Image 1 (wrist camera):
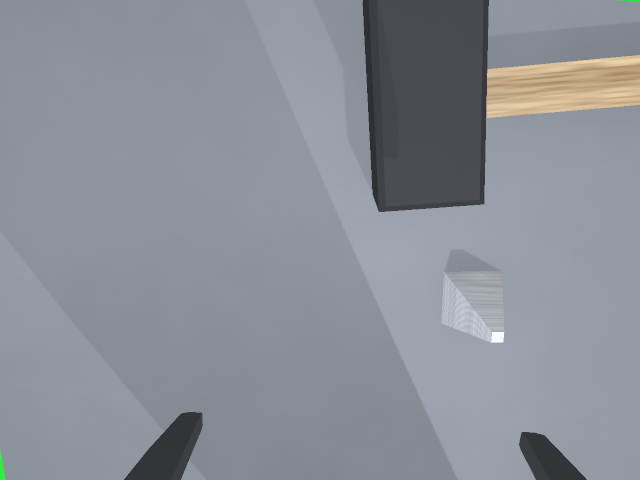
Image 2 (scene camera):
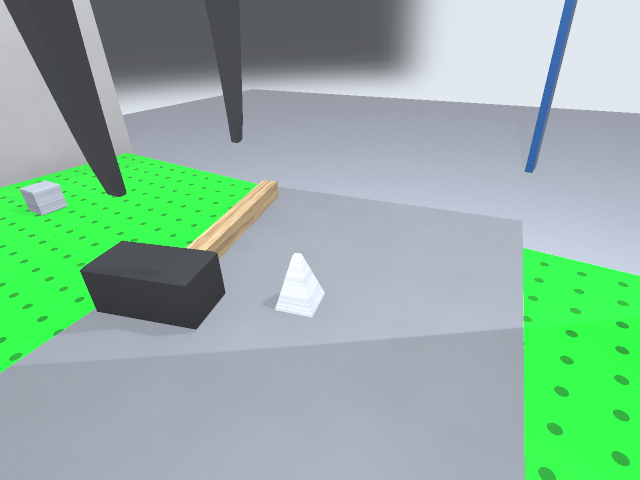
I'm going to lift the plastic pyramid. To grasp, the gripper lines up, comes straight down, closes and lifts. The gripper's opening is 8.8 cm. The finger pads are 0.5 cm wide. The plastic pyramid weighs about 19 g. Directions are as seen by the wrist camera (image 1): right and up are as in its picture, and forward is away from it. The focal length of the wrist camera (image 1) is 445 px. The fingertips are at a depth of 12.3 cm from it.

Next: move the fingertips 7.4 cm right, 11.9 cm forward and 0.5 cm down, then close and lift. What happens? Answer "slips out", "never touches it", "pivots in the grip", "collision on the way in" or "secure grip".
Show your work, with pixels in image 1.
Open fingertips: (396, 341) and (559, 349)
Their height above the table: 2.8 cm
Way in: clear.
Between the pads: nothing. They close 0.4 cm to the side of it.
Answer: never touches it

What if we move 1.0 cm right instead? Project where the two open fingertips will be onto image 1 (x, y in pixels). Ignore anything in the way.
(237, 418) and (555, 438)

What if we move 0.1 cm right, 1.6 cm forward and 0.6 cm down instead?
(218, 418) and (499, 435)

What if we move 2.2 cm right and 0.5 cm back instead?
(280, 425) and (612, 446)

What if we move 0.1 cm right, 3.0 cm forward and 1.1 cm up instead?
(227, 351) and (483, 366)
